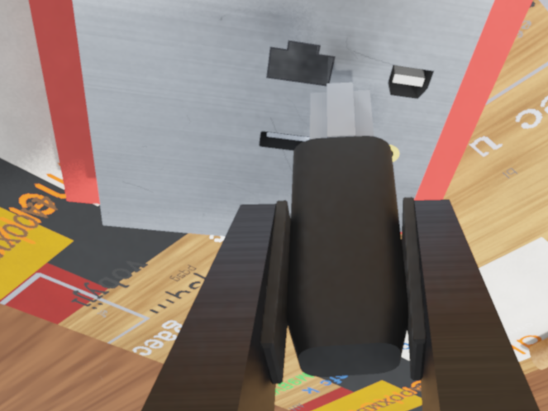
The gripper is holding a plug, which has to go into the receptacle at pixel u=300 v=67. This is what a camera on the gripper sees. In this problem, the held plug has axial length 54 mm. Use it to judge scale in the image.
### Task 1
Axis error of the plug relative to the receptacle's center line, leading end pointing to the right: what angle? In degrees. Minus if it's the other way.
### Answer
-1
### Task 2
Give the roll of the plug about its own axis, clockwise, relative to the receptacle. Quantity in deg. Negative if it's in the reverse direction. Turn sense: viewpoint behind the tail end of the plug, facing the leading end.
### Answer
-13
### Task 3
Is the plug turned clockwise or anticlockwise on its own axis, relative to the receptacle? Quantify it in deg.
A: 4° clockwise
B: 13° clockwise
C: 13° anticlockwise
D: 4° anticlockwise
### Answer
C
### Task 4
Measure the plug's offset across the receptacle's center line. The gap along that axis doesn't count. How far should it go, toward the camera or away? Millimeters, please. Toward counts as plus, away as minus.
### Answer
+3.1 mm
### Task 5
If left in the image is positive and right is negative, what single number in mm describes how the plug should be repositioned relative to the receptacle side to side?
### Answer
+8.4 mm
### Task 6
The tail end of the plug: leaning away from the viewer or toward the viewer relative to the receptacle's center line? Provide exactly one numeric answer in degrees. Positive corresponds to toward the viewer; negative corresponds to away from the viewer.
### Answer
0
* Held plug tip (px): (341, 103)
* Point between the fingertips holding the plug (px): (346, 219)
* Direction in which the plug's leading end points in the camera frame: [-0.06, -0.71, 0.71]
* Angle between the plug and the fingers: 2°
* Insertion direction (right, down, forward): [-0.04, -0.70, 0.71]
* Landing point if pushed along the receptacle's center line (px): (340, 80)
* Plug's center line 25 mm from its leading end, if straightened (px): (341, 200)
